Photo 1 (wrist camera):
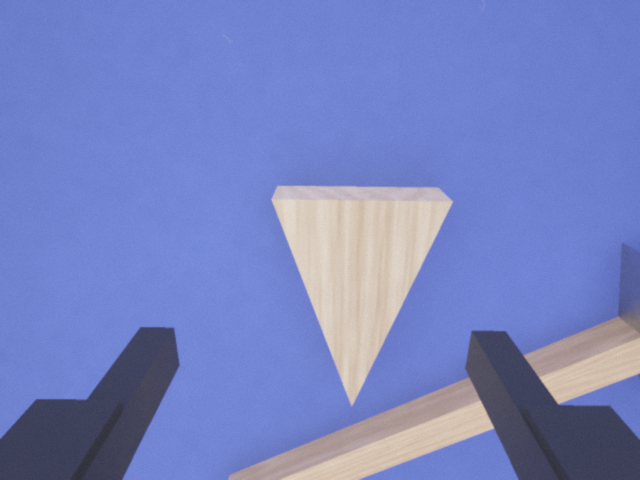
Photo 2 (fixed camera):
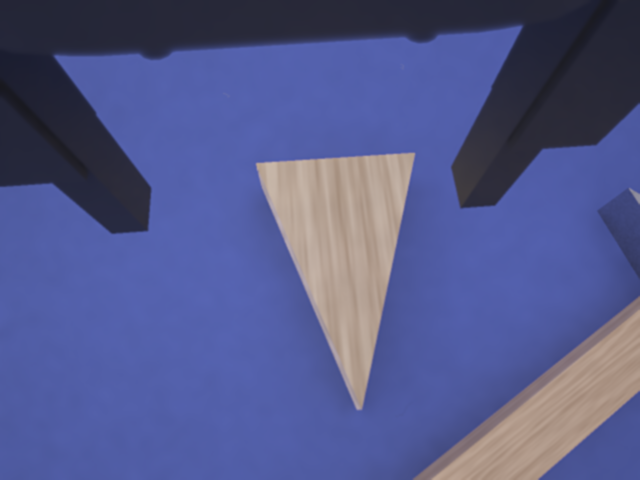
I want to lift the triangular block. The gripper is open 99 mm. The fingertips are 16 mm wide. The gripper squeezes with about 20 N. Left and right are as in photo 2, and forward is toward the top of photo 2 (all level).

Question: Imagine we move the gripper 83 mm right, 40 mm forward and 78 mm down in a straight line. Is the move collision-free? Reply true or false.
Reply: false
